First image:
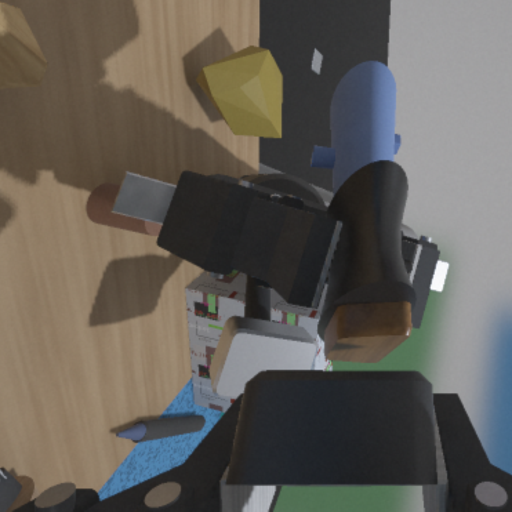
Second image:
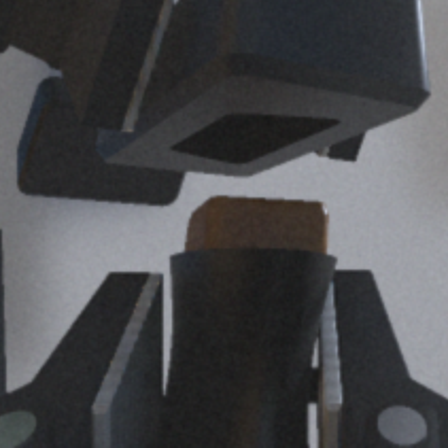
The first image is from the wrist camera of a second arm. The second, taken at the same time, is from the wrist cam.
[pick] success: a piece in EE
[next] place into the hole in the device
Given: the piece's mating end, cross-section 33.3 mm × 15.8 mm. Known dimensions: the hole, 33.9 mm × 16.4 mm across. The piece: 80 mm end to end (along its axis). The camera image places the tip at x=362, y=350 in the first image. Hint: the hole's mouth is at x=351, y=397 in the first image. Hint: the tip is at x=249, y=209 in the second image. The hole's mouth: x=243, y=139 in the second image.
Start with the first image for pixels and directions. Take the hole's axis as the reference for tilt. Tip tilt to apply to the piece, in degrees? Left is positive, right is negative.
+2°

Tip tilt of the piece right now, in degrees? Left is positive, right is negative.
-2°

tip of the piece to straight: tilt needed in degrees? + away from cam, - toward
-3°

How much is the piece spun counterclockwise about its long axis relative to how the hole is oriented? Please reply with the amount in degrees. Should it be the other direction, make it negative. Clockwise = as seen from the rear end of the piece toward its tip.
+15

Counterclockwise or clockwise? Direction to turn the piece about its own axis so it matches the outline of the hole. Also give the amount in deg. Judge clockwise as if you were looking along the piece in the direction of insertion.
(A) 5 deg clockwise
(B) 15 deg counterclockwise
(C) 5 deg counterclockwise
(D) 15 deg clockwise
D
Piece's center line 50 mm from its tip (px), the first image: x=362, y=178
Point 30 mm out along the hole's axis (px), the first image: x=358, y=274
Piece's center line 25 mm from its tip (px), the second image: x=229, y=413
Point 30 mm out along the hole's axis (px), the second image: x=231, y=368
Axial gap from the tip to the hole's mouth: 10 mm
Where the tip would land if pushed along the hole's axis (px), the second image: x=252, y=141
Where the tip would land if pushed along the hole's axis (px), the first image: x=360, y=397
